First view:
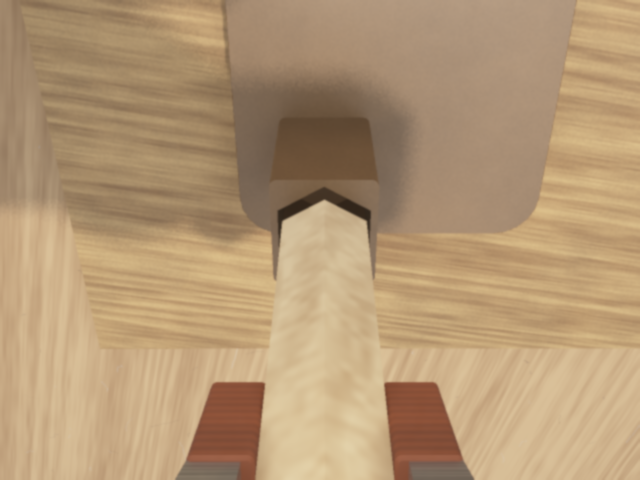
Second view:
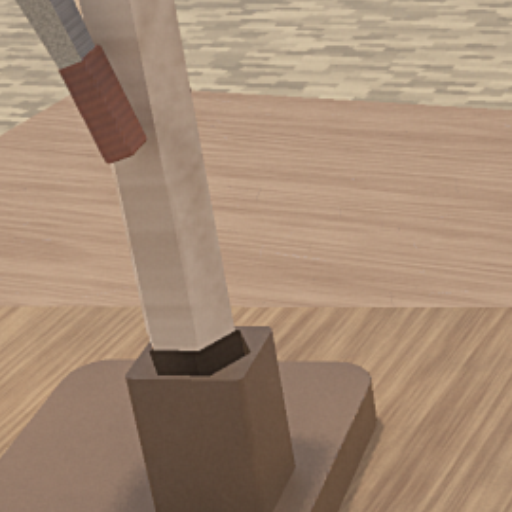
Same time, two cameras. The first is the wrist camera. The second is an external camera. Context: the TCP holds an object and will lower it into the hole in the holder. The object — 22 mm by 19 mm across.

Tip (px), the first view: [324, 241]
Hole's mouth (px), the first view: [324, 233]
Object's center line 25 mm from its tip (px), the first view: [324, 308]
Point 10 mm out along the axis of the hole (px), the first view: [324, 256]
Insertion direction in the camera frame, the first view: [0.00, -0.52, 0.85]
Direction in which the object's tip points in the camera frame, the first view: [0.00, -0.52, 0.85]
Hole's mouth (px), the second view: [199, 352]
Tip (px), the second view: [190, 330]
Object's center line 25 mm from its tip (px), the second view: [170, 231]
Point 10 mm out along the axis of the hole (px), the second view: [192, 313]
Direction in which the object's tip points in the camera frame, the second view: [0.14, 0.86, 0.49]
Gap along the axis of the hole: 5.7 mm
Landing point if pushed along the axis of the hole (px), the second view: [194, 351]
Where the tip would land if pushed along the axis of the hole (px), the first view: [324, 229]
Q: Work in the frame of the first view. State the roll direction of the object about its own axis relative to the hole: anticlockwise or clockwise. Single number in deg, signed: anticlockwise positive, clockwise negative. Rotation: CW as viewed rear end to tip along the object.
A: 0.0
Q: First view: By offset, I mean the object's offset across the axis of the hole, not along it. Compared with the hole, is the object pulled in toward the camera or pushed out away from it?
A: Pulled in
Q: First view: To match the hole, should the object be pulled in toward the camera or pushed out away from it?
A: Pushed out
